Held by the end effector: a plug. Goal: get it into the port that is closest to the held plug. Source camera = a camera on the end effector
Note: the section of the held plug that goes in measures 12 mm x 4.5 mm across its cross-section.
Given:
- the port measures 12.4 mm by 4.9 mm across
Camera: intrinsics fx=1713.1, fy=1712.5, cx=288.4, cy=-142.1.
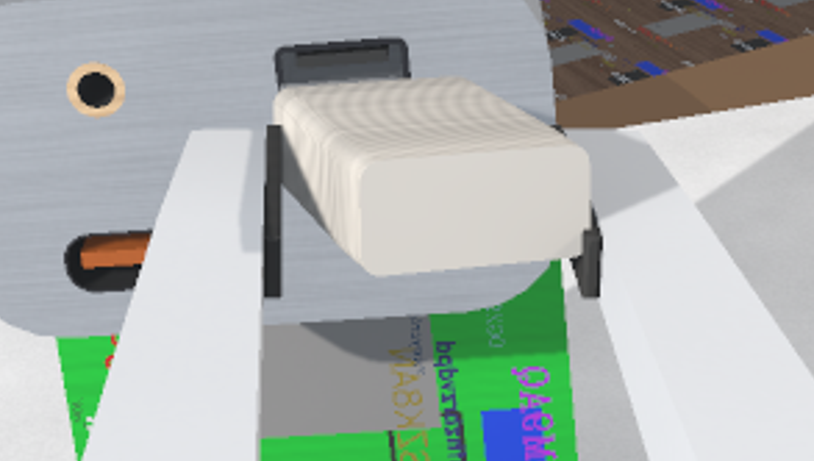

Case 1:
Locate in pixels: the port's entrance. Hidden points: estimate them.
(342, 70)
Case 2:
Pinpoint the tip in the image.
(338, 102)
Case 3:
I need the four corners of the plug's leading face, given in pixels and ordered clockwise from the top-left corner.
(279, 84), (396, 75), (397, 120), (280, 129)
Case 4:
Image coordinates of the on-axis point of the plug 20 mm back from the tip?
(398, 149)
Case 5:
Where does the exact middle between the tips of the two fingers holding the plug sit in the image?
(413, 150)
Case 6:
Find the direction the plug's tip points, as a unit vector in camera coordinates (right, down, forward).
[-0.23, -0.06, 0.97]
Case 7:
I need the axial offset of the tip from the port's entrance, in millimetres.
8 mm
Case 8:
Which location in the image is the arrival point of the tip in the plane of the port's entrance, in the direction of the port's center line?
(342, 69)
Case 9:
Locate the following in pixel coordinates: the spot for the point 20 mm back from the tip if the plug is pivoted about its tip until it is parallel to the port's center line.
(328, 196)
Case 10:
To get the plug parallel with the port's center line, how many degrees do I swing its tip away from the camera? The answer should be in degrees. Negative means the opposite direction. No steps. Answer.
-14
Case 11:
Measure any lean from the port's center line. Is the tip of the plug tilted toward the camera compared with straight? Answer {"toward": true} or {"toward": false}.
{"toward": false}
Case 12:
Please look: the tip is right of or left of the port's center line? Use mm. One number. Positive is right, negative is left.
0
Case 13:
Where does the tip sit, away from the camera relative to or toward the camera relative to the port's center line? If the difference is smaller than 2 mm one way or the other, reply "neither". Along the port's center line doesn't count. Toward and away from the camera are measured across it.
neither
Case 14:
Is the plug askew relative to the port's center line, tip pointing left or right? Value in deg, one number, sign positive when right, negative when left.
-16
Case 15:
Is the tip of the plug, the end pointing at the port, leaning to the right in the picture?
No
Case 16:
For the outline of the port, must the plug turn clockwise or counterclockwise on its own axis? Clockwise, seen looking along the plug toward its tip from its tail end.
counterclockwise
